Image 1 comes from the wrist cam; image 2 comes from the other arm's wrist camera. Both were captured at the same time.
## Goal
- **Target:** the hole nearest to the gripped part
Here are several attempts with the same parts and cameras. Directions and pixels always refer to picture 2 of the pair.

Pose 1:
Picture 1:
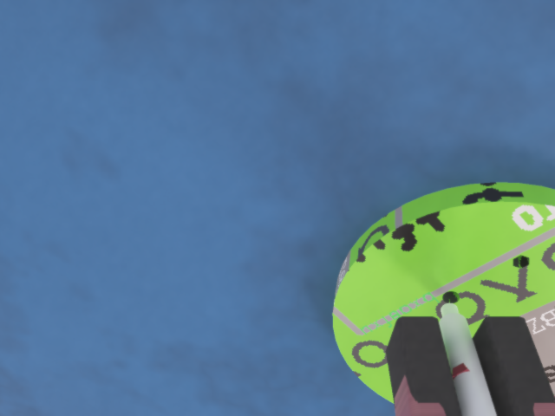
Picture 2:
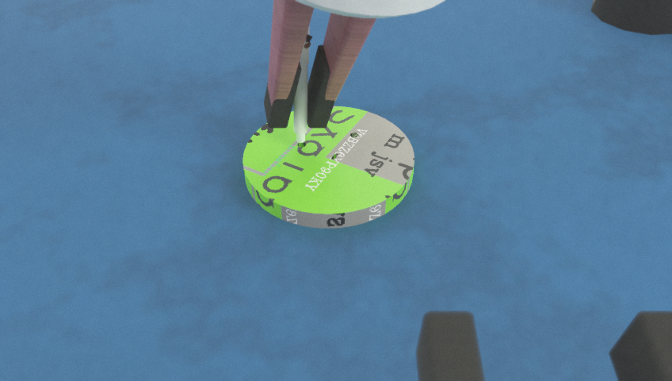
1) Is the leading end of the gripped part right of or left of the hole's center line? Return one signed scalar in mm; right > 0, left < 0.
-0.4
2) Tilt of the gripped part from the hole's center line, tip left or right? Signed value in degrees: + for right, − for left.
-2.5
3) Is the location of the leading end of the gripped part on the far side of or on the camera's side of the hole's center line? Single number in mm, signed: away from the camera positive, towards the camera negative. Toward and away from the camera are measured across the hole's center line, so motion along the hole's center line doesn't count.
-1.0
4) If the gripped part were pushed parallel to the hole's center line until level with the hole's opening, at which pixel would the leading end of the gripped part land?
x=301, y=146

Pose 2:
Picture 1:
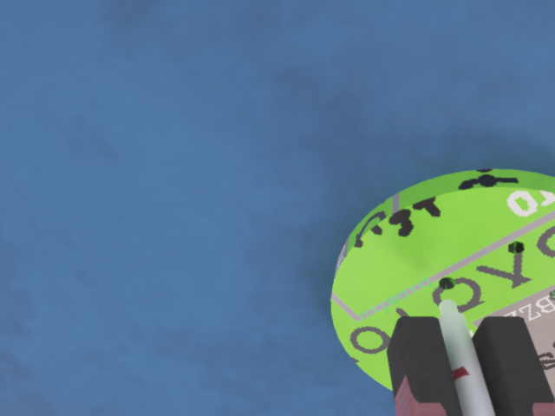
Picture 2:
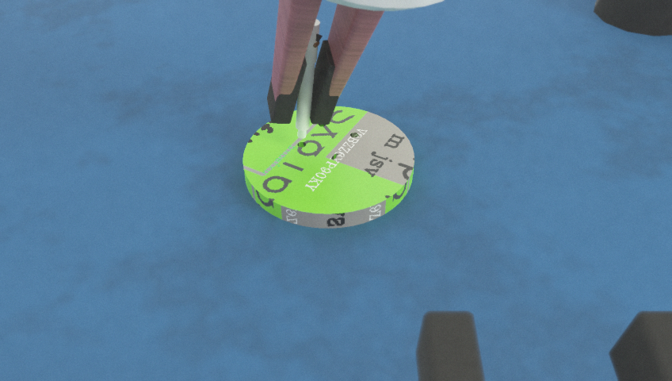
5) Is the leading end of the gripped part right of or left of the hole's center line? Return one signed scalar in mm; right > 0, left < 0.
+0.2
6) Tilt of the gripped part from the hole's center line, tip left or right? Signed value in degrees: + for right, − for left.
-6.2
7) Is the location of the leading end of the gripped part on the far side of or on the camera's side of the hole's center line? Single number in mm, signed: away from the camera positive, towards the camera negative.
-1.6
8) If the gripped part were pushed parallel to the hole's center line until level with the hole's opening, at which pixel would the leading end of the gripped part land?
x=302, y=146

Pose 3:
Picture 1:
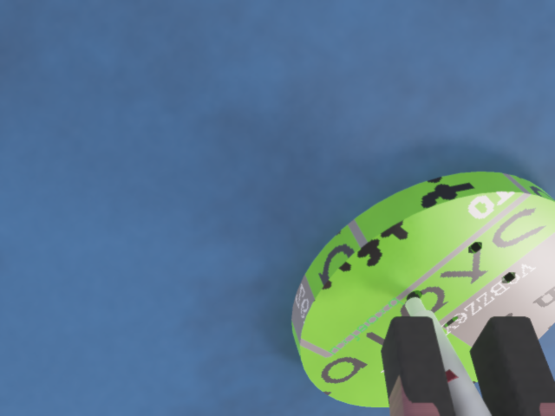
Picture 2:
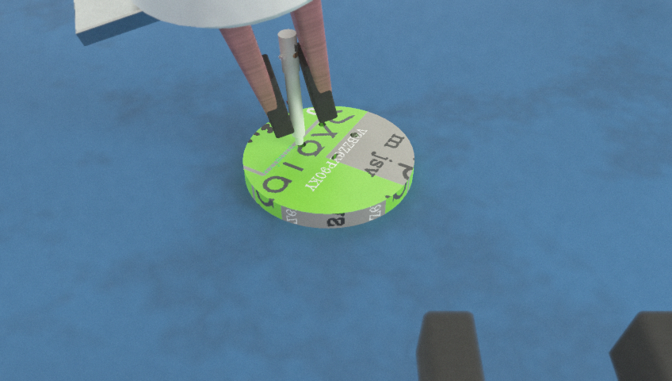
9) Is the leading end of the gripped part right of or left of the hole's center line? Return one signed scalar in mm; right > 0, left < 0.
-1.0
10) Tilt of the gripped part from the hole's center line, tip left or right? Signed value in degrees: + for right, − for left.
+2.5
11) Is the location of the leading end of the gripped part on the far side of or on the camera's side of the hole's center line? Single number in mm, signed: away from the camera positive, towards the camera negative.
-0.5
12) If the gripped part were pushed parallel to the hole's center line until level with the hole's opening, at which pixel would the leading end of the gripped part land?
x=299, y=145
